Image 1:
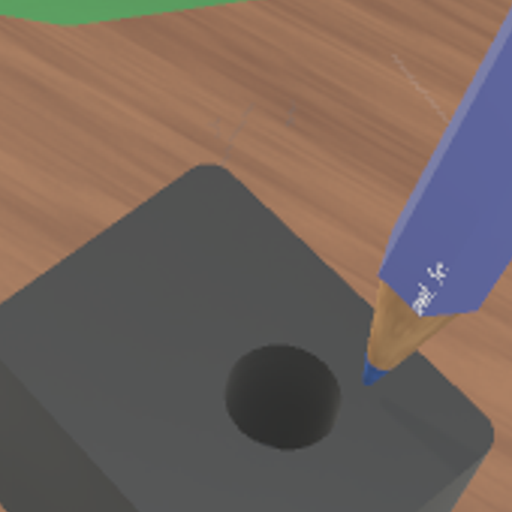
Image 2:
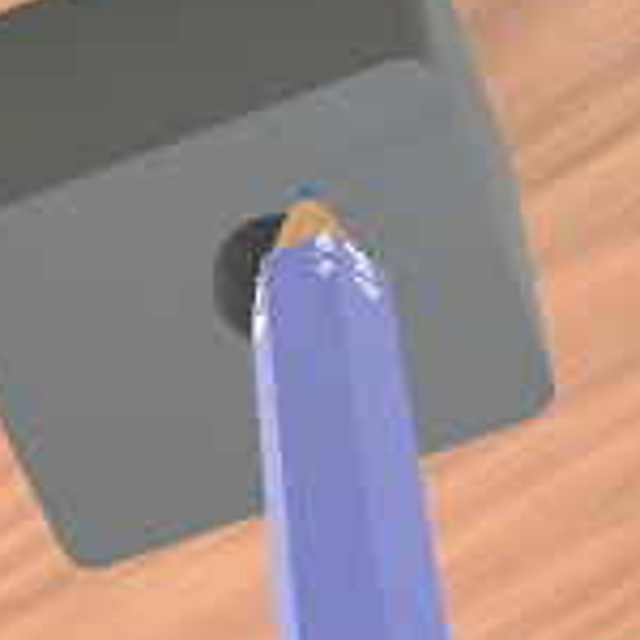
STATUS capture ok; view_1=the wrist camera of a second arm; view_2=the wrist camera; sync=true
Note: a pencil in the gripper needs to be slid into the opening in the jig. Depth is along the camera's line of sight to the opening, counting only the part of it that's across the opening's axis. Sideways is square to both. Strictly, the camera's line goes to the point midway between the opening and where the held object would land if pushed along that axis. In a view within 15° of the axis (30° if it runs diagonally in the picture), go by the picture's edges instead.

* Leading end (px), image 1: (367, 381)
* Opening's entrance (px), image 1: (282, 396)
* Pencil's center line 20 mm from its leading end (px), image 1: (434, 269)
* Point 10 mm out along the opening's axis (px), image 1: (299, 346)
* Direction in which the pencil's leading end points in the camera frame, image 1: [-0.09, 0.49, 0.87]
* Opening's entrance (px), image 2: (284, 280)
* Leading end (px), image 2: (305, 193)
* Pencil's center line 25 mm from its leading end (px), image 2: (322, 327)
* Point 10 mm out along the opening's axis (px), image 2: (288, 345)
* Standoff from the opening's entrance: 1 mm
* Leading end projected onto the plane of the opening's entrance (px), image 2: (305, 185)
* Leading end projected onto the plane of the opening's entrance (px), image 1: (364, 387)
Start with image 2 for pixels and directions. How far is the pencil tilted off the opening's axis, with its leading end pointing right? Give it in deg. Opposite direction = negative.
-1
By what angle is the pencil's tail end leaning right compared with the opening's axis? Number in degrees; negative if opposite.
1
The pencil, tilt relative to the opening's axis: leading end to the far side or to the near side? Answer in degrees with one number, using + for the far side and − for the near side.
5
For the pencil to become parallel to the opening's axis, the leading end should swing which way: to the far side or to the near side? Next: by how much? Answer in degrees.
5 degrees to the near side
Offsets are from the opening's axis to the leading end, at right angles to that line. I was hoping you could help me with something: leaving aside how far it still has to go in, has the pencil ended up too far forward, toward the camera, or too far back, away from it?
forward
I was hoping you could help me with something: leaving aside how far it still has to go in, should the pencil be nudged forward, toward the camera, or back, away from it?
back
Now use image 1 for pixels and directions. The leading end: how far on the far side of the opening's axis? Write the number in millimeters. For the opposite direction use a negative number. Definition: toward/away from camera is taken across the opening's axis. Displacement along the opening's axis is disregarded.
4
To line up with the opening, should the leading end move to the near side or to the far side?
Near side
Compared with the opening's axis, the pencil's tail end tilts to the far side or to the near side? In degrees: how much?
3 degrees to the far side
